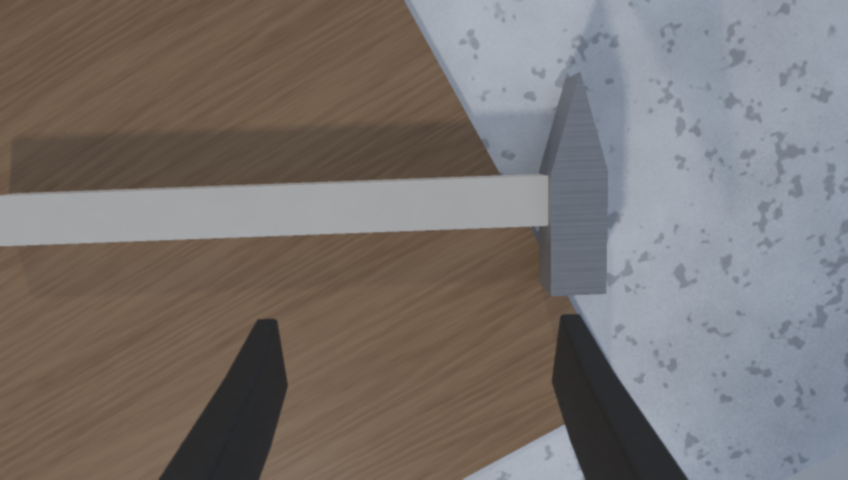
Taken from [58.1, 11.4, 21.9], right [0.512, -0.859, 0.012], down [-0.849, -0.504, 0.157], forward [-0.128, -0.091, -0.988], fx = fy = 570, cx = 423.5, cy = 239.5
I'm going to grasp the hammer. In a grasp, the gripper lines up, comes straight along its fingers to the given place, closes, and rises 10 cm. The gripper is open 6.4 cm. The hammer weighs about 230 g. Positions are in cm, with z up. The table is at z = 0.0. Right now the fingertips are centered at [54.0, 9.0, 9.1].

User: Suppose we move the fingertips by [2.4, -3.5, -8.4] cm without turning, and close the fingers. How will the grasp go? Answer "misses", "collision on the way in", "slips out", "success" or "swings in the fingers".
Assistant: success
